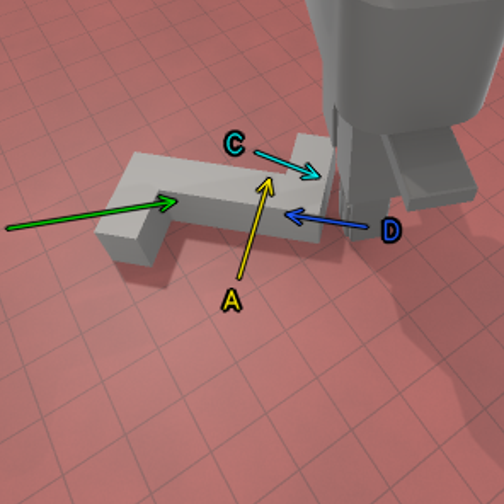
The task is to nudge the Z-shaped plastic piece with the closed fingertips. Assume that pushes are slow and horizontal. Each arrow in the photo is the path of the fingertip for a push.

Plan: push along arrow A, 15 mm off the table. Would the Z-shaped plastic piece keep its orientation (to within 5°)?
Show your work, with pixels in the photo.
The push goes from (239, 278) to (269, 179).
In the photo, it goes mostly up.
The center of mass is at (227, 197). Projected to the push's height, it's at (225, 193).
The push's line passes right of the center of mass.
Pushing up, right of the center of mass, turns it counterclockwise.
Answer: No
